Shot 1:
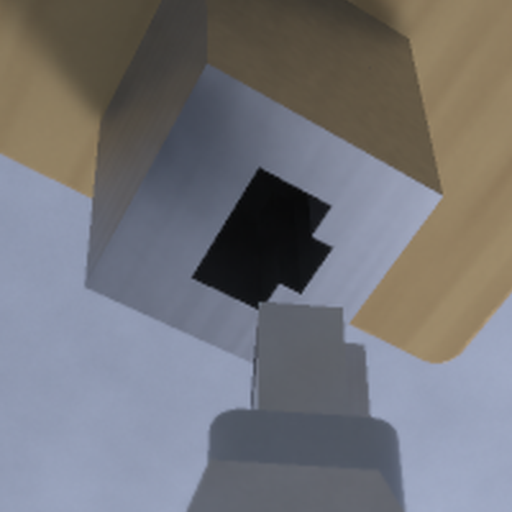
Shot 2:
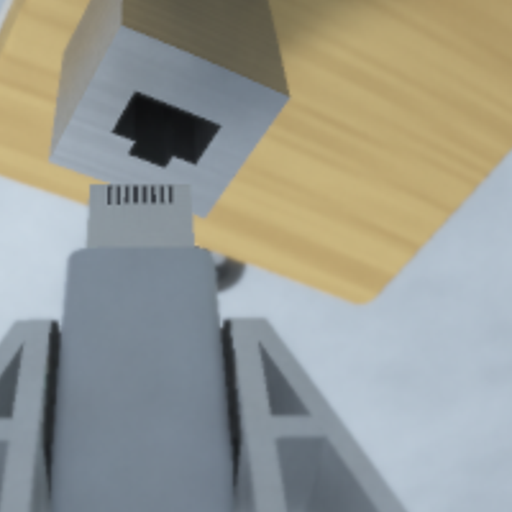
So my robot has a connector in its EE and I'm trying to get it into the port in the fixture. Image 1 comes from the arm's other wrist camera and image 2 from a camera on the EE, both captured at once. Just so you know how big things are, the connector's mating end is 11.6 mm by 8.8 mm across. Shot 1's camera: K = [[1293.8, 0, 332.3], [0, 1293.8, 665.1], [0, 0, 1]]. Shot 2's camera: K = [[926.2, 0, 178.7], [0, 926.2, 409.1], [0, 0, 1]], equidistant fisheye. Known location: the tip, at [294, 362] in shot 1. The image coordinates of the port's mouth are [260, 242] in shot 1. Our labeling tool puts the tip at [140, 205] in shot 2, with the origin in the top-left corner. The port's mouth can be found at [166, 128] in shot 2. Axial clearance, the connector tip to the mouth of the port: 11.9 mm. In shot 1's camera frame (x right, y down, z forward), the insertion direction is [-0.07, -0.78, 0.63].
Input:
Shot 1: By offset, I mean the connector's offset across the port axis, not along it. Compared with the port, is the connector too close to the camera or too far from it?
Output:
Too far

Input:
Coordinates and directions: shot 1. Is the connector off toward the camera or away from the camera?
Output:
away from the camera

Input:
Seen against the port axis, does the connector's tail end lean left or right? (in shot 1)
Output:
Left

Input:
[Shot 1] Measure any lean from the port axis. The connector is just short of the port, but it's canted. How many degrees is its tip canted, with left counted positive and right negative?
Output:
-2°

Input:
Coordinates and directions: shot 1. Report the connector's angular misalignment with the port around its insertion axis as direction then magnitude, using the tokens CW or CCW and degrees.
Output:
CCW 26

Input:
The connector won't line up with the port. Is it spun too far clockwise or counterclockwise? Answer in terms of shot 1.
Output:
It's spun 26° too far counterclockwise.

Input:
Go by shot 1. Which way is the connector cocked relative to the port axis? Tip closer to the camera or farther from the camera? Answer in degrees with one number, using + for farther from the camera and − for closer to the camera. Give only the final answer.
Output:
1

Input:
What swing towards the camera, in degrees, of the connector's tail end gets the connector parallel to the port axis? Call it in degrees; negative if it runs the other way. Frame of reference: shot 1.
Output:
-1

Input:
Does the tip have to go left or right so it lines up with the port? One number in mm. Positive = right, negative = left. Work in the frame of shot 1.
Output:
-2.2

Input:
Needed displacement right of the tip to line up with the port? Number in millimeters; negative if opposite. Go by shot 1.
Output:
-2.2
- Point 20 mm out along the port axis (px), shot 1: [268, 393]
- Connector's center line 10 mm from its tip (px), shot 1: [296, 443]
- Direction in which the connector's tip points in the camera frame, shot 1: [-0.03, -0.77, 0.63]
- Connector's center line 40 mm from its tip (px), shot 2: [142, 486]
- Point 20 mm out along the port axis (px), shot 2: [169, 233]
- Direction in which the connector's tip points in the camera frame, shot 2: [-0.03, -0.77, 0.63]
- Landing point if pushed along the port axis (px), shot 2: [140, 146]
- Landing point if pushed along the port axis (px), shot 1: [288, 277]

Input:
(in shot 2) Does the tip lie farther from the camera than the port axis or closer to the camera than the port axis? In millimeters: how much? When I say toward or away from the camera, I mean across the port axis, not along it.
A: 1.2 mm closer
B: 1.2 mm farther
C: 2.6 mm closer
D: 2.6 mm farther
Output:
D
